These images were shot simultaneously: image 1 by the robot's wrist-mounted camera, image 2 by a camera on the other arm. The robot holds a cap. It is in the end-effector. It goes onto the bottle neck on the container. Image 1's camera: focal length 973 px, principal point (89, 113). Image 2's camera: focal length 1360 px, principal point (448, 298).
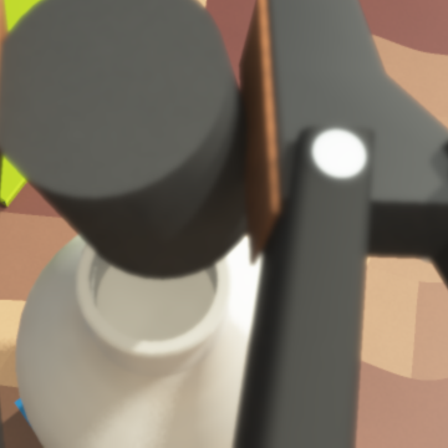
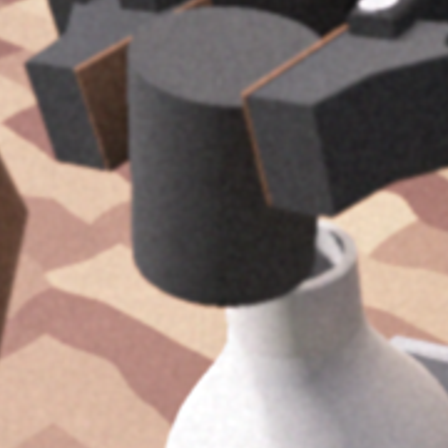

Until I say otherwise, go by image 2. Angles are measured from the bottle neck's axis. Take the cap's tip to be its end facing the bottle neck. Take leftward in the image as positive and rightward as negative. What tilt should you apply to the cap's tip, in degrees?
-9°
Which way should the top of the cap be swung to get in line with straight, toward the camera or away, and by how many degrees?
Away from the camera, 5°
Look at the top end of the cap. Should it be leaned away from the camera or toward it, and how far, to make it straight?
Away from the camera, 5 degrees
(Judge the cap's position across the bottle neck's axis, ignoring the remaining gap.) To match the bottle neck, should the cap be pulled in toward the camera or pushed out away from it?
Pushed out
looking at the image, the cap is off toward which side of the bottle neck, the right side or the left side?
the left side
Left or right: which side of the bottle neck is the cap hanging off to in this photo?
left
